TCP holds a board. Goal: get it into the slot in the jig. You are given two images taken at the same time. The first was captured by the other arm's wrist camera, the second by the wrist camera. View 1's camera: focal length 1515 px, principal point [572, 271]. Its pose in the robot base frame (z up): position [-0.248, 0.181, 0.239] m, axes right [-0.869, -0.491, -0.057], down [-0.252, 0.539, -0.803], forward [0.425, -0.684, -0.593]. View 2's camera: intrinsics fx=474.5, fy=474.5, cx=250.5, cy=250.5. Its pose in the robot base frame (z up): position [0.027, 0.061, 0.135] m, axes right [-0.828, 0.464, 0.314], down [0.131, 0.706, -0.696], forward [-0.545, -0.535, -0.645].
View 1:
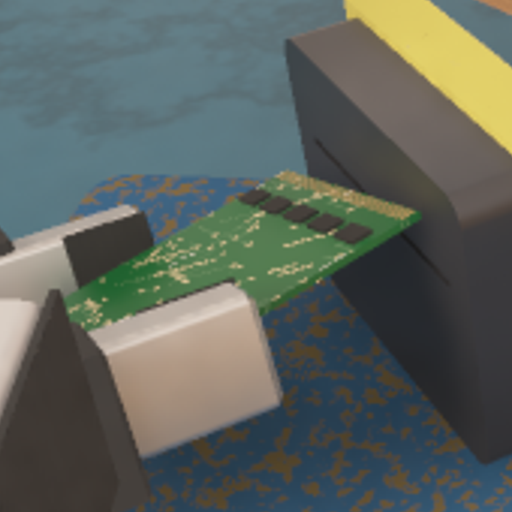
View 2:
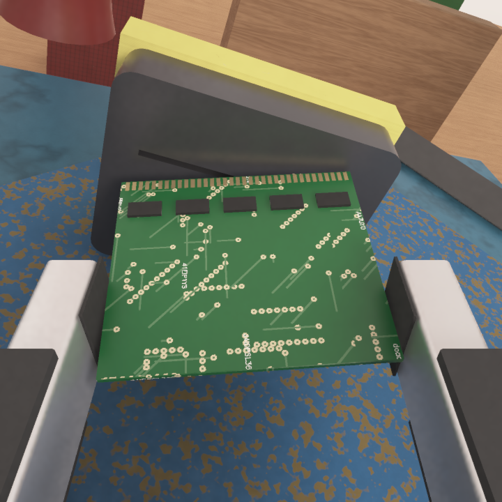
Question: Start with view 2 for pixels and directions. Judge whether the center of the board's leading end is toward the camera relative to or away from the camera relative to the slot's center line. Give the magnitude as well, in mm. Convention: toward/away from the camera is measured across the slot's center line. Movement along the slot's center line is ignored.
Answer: Toward, 4.6 mm
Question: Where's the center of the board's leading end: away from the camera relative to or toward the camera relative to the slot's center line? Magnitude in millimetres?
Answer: Toward, 4.6 mm
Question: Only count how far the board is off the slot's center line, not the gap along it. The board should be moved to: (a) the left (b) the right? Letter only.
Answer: b
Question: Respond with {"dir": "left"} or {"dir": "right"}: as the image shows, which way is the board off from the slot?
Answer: {"dir": "left"}
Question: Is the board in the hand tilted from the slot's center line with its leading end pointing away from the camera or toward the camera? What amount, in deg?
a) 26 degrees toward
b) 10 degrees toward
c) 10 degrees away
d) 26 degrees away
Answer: b
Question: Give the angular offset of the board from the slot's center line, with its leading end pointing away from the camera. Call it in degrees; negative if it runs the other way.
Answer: -10
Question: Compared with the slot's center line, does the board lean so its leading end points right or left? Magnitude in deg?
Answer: Left, 5 degrees
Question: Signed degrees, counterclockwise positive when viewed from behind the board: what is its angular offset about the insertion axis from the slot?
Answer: +18
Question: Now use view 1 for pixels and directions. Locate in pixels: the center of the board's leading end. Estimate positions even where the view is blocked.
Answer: [349, 191]
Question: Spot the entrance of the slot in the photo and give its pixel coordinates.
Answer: [377, 207]
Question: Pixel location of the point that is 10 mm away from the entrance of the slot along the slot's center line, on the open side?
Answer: [336, 221]
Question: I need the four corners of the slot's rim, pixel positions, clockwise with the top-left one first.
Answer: [315, 137], [447, 279], [448, 287], [316, 144]
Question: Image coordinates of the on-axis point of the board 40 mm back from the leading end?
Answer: [195, 282]
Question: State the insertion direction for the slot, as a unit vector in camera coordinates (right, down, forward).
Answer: [0.86, -0.34, 0.38]
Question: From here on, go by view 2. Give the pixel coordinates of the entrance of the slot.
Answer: [248, 182]
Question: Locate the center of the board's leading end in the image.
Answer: [237, 178]
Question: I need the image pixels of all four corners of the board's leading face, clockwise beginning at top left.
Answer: [126, 181], [345, 171], [344, 174], [127, 185]
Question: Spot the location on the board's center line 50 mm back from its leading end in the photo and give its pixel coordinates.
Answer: [248, 316]
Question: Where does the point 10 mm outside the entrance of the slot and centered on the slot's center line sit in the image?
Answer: [247, 201]
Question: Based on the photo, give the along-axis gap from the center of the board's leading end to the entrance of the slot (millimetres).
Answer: 4.3 mm
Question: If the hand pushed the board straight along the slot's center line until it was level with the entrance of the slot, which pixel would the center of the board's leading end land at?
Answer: [237, 170]
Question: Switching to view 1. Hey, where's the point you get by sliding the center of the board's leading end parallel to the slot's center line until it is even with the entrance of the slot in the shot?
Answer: [366, 185]
